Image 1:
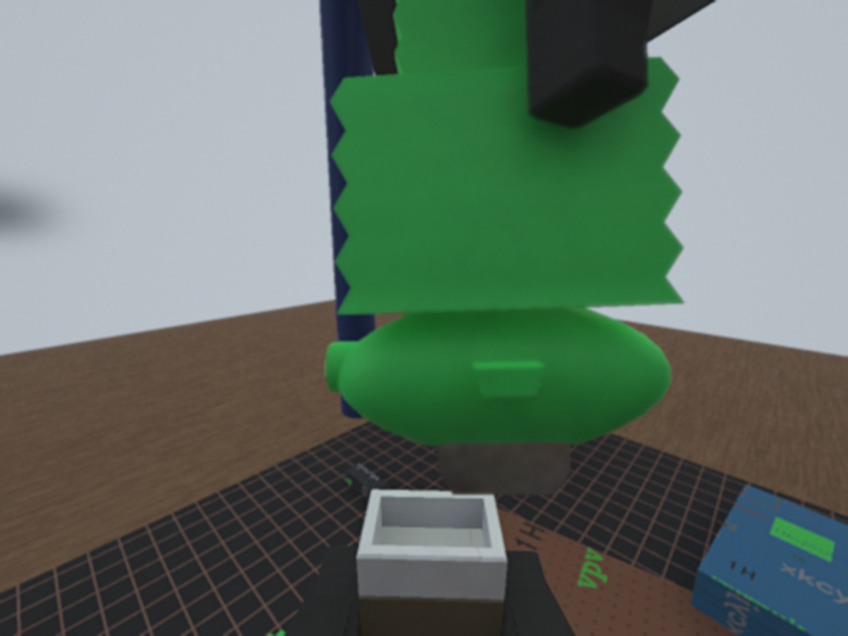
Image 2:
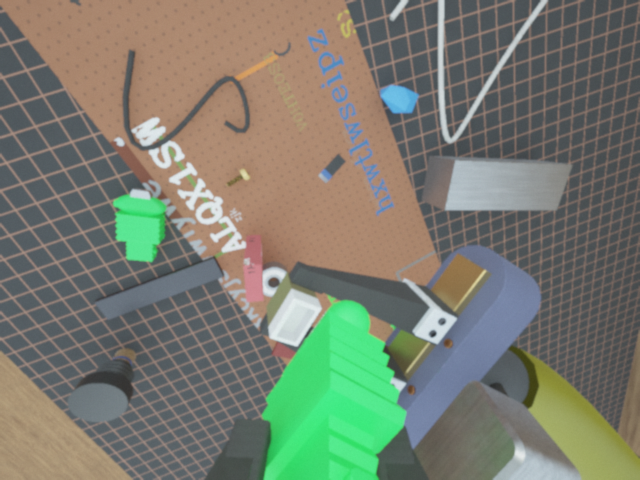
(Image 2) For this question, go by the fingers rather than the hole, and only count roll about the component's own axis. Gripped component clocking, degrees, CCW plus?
-31°

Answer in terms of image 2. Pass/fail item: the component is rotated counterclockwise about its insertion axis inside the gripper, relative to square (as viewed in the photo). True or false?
False

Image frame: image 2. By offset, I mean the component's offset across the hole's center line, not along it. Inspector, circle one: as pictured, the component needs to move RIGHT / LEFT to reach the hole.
Left

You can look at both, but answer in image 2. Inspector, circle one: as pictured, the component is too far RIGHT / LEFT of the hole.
Right

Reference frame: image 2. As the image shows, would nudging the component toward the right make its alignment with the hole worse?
Yes

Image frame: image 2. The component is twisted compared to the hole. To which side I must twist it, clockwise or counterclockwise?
Counterclockwise

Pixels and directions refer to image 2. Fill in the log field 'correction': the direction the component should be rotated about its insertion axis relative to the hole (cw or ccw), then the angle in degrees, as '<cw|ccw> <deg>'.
ccw 2

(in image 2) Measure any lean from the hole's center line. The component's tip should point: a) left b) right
a

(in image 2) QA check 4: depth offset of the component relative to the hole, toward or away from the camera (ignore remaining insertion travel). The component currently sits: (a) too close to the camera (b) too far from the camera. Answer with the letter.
a

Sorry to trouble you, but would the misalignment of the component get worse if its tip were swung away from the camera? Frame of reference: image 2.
Yes

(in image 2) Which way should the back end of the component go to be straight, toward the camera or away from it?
Away from the camera, by 10°.
